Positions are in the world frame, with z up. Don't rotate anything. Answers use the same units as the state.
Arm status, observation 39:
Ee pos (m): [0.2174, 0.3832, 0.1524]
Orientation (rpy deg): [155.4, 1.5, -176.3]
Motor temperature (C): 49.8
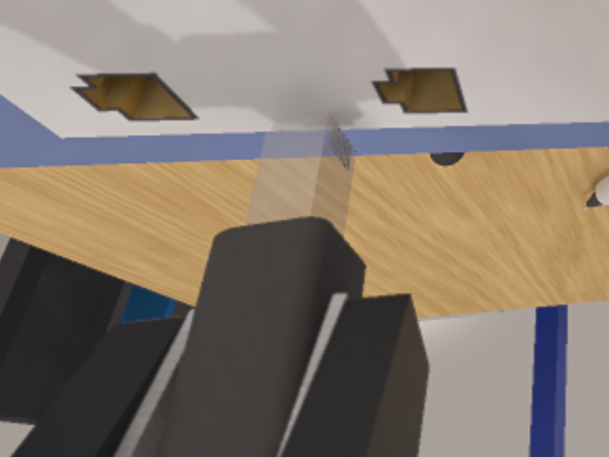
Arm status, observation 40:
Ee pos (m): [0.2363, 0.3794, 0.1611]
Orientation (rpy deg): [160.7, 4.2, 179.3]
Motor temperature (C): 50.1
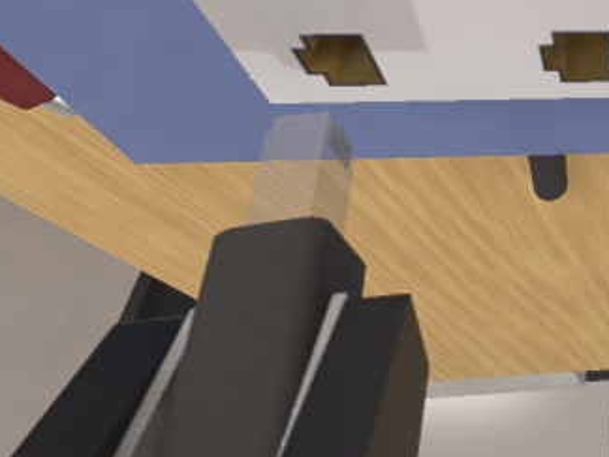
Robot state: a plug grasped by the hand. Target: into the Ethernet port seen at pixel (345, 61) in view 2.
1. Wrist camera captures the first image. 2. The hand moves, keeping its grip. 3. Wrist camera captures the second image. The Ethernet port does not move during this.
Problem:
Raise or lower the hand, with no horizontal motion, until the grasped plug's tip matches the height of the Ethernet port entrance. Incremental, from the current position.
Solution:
[0.0000, 0.0000, -0.0120]
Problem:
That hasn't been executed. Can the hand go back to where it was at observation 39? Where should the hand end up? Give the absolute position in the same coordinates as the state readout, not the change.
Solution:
[0.2174, 0.3832, 0.1524]
